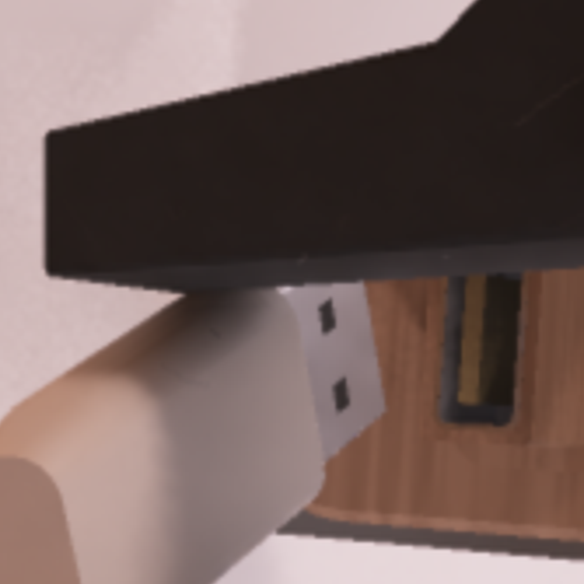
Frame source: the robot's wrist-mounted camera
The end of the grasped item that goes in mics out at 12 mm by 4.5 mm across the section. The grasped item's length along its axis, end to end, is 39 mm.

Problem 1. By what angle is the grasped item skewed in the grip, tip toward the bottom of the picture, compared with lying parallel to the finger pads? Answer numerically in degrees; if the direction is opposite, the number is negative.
-22

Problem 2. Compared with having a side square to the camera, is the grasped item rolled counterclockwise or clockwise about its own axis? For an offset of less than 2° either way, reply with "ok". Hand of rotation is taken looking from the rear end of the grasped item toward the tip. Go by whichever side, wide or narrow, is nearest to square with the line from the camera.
clockwise

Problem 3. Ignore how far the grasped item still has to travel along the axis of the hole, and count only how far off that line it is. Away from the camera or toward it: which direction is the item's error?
Away from the camera.

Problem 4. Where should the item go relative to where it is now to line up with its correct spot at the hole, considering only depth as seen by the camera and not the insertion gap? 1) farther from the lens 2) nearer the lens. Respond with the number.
2

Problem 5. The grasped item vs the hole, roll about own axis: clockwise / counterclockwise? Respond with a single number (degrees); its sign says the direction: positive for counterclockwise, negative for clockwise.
4

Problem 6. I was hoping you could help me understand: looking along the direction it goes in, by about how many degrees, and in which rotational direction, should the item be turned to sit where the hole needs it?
4° clockwise
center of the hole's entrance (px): (480, 338)
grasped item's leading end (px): (339, 327)
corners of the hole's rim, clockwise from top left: (449, 251), (524, 251), (512, 426), (438, 423)
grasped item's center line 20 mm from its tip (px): (191, 439)
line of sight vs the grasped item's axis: 32°
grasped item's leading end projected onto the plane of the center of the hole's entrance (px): (465, 342)
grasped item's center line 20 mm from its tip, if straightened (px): (201, 311)
